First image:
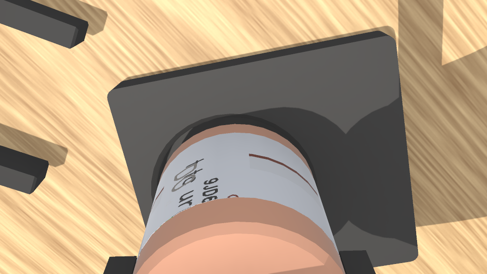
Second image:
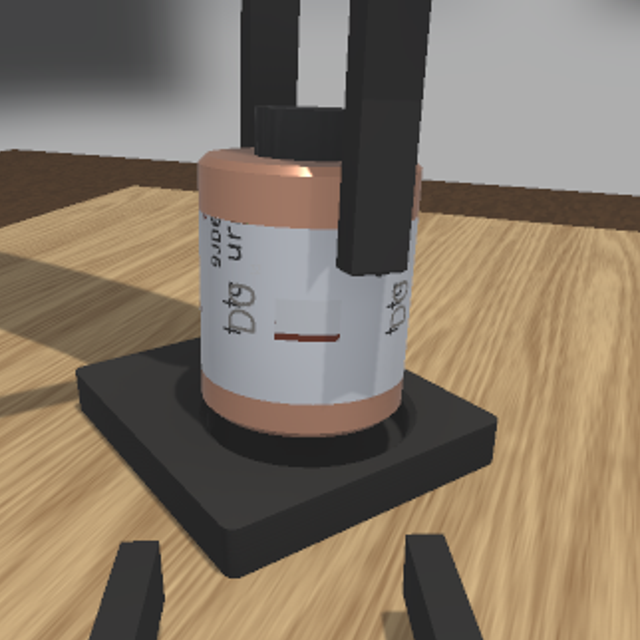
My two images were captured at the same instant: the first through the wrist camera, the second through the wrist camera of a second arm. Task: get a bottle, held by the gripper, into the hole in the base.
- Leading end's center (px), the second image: (301, 395)
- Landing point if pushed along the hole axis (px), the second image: (301, 406)
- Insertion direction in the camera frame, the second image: [0.01, 0.90, 0.43]
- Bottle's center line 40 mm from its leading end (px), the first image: (238, 256)
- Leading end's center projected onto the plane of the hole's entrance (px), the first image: (237, 190)

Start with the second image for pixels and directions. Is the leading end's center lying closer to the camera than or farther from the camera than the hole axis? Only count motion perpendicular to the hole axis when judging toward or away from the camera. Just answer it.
Farther

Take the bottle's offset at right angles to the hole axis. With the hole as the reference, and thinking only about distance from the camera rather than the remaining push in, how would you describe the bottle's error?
Further from the camera than the target
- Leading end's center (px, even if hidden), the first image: (237, 194)
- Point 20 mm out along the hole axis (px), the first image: (231, 217)
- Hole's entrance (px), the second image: (307, 407)
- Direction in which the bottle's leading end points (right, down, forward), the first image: [-0.02, -0.38, 0.93]
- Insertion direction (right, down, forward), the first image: [0.03, -0.32, 0.95]

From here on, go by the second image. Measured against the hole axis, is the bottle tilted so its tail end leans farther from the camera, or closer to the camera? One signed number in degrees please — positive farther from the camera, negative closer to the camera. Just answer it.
4.1
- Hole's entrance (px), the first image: (234, 193)

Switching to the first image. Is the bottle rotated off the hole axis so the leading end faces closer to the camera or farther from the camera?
Closer

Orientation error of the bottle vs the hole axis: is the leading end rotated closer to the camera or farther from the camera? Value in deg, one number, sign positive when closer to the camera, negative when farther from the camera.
3.1
